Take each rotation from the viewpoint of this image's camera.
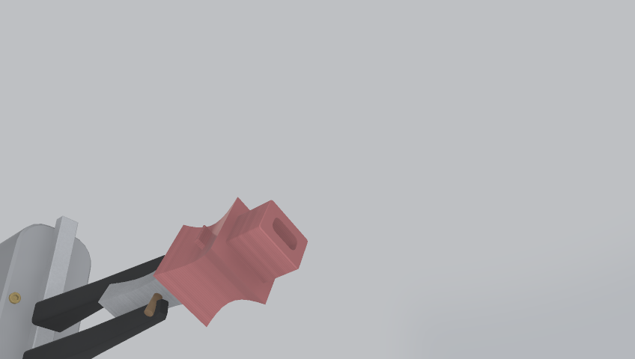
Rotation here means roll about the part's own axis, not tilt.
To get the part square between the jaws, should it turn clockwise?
no

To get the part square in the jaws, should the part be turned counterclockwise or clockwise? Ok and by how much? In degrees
23° counterclockwise

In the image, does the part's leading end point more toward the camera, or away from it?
toward
